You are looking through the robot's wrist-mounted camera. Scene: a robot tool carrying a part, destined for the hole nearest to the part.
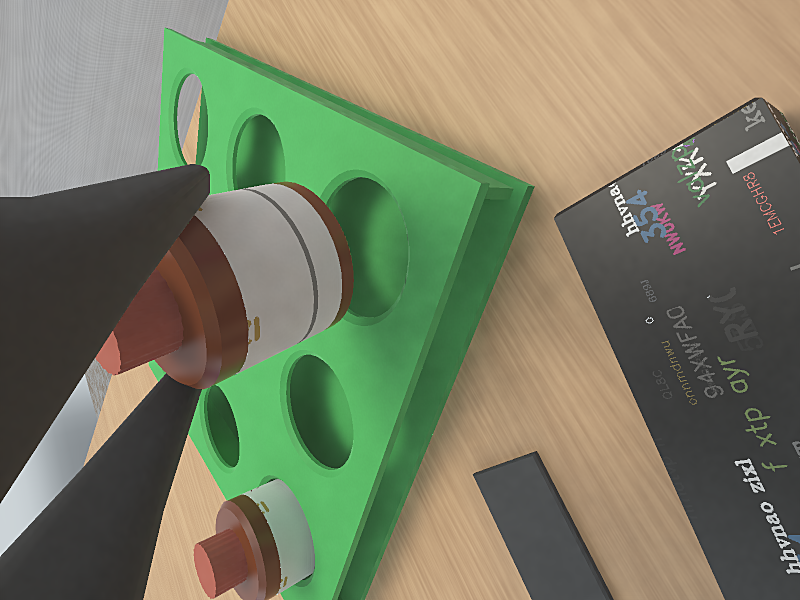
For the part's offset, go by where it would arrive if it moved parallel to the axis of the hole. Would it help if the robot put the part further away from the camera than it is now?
Yes

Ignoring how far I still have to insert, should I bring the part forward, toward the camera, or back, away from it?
I should bring it back.

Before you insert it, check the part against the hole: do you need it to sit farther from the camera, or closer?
Farther

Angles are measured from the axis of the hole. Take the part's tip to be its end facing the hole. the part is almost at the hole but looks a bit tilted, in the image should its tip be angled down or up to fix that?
its tip should be angled down.

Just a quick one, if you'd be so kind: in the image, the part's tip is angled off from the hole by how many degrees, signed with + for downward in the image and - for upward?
-11°

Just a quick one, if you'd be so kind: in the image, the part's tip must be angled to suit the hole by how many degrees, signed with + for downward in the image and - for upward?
+11°

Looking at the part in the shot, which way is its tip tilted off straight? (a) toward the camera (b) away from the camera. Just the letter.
b

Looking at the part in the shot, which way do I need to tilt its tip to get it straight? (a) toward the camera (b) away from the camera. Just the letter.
a

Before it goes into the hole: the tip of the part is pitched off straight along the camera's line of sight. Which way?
Away from the lens

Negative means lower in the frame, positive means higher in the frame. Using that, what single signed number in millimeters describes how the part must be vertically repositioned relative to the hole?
+1 mm

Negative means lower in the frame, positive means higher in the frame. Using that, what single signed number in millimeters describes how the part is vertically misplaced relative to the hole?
-1 mm

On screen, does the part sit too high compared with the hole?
No
